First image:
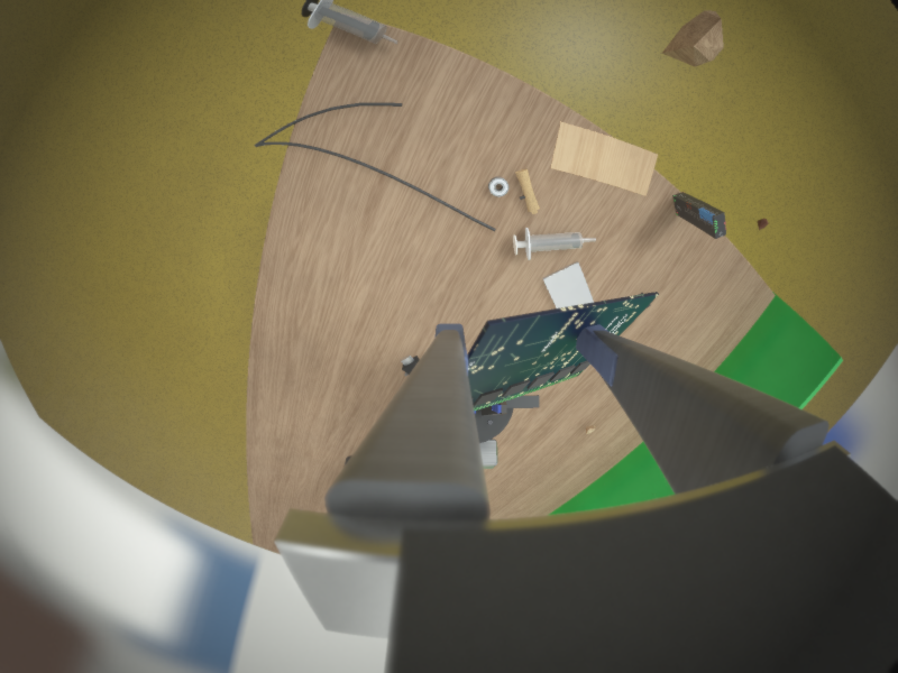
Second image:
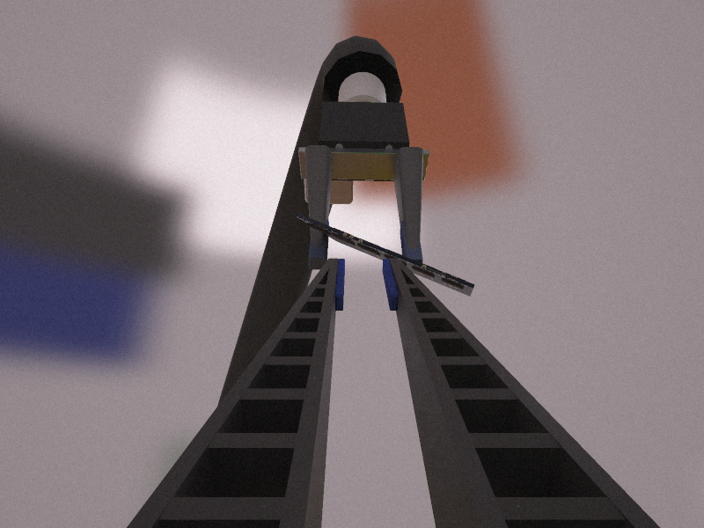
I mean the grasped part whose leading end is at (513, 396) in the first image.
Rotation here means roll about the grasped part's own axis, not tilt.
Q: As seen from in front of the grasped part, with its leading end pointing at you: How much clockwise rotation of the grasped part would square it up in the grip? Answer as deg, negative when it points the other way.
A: -23
